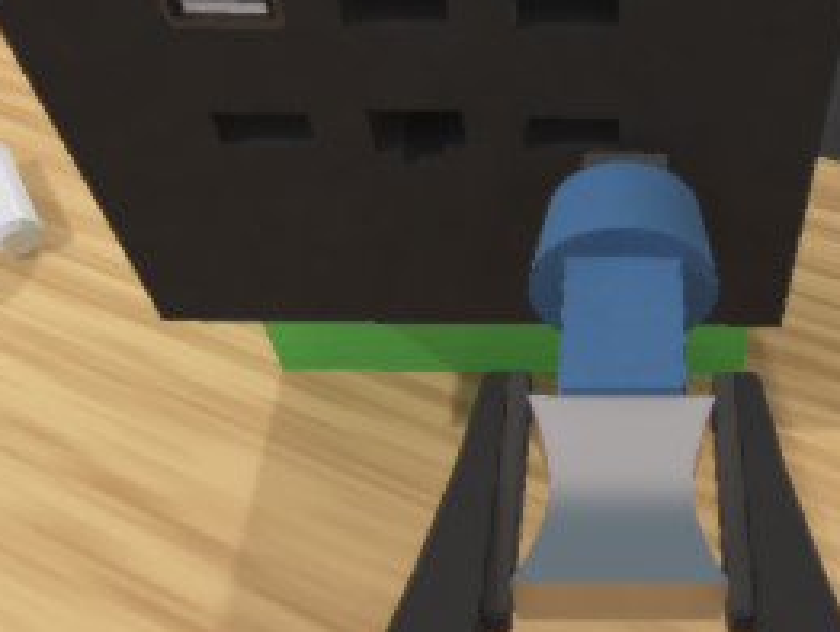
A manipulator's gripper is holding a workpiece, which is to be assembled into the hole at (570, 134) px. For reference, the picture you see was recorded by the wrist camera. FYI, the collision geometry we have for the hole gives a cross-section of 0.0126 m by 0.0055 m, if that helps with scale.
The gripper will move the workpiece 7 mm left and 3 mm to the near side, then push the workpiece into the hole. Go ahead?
Yes. It's already straight, so go ahead.
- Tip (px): [624, 163]
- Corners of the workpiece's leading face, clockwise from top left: [585, 152], [664, 153], [663, 174], [585, 173]
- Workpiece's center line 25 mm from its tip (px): [623, 311]
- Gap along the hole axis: 2 mm
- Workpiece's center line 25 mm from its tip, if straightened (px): [623, 311]
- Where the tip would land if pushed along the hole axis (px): [625, 154]
